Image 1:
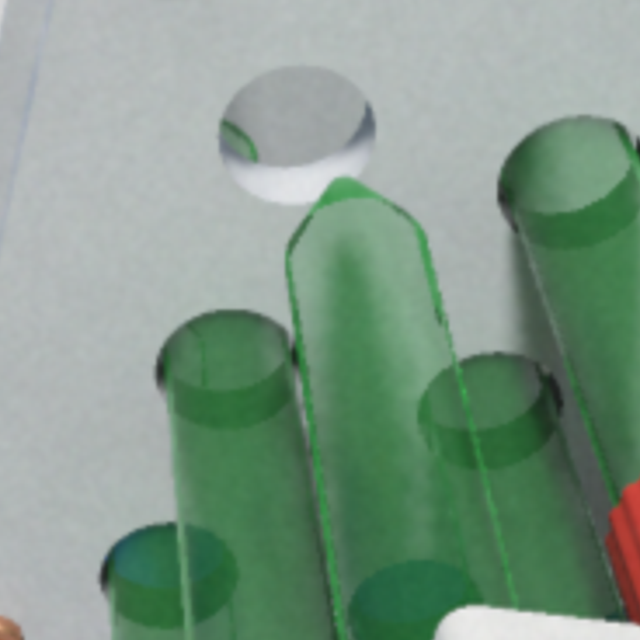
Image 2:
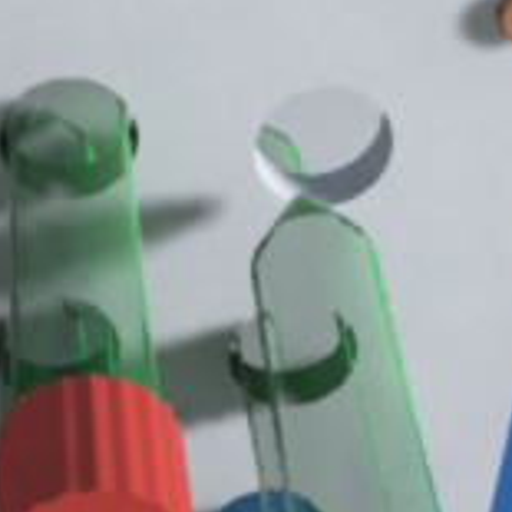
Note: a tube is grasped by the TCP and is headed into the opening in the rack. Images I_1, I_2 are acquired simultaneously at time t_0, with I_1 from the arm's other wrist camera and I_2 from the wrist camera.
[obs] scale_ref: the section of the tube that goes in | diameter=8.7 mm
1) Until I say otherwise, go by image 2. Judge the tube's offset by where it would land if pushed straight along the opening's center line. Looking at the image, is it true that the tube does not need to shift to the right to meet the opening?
No

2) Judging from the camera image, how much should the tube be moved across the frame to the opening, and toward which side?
2.6 mm toward the right

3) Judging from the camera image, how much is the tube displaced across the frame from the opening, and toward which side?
2.6 mm toward the left

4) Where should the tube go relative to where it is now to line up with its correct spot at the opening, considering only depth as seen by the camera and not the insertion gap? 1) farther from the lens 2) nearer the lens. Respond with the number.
2
